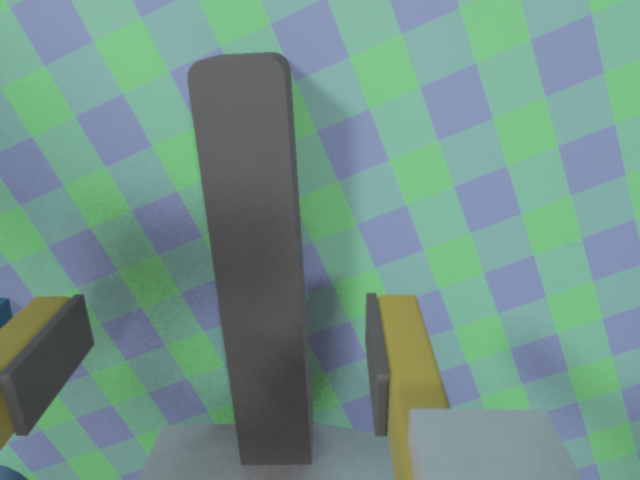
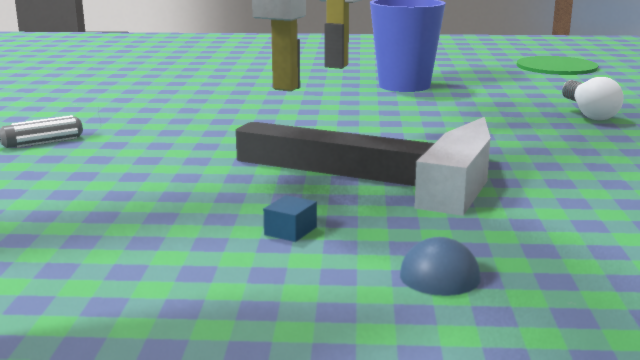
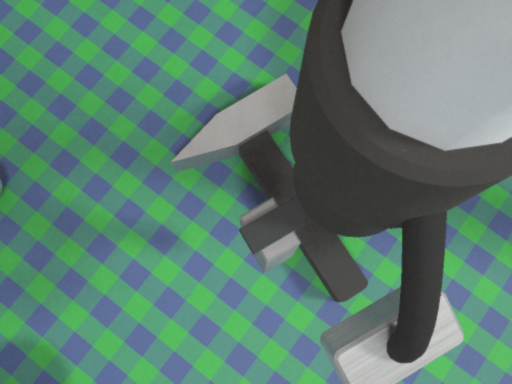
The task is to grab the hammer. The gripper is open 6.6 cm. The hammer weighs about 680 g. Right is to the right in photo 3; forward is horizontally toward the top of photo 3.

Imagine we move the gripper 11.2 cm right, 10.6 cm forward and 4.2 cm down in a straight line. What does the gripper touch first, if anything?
Nothing
